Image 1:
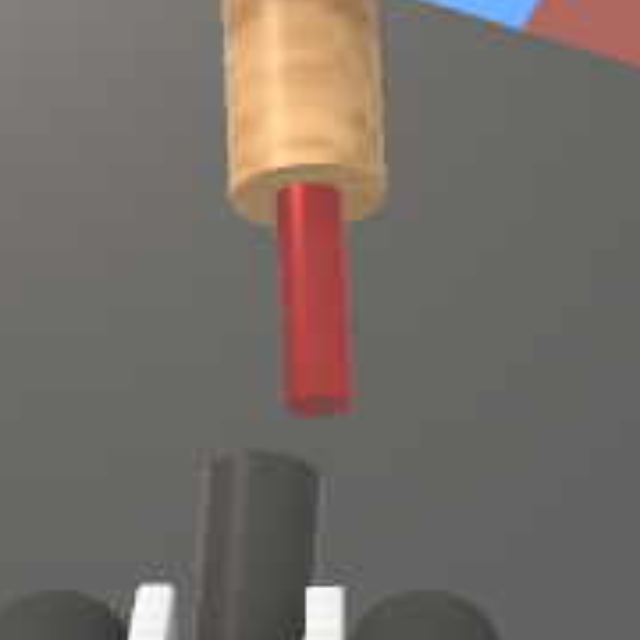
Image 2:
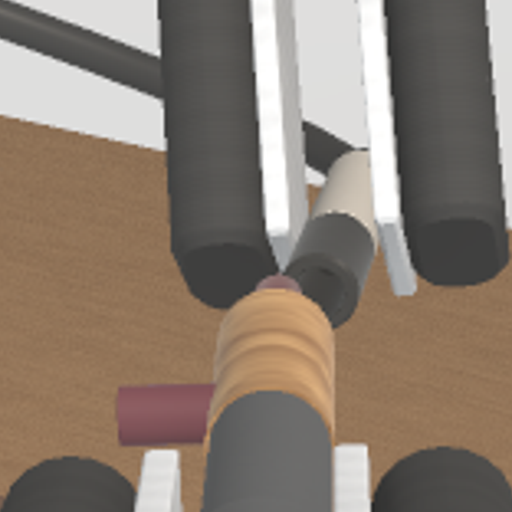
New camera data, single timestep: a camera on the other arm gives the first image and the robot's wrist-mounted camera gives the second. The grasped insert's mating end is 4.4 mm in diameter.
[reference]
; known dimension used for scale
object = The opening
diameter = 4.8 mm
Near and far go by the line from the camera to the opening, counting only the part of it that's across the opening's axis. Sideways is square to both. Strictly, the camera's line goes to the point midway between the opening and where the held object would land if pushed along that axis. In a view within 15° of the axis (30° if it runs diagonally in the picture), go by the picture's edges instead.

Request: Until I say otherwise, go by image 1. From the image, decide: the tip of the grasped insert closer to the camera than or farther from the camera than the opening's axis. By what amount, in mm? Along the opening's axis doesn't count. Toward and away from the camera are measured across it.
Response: 1.2 mm closer
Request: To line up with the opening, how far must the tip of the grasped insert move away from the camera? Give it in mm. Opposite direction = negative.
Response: 1.2
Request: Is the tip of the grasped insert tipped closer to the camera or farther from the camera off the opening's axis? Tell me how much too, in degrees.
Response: 1° closer
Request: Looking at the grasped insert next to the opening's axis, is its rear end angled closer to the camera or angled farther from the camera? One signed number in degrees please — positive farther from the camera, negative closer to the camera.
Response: 1
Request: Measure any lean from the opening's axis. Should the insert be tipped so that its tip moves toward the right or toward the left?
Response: Its tip should move toward the left.
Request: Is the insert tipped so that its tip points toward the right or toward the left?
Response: Its tip points toward the right.
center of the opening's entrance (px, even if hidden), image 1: (265, 467)
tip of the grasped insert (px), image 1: (318, 405)
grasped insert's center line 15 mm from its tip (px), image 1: (308, 189)
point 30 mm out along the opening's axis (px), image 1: (295, 37)
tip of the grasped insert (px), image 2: (278, 297)
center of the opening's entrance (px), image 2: (318, 293)
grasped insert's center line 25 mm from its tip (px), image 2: (273, 382)
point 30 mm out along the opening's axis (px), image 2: (278, 392)
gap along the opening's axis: 4.0 mm
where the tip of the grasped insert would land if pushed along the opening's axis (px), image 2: (283, 285)
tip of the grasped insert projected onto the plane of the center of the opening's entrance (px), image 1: (314, 464)
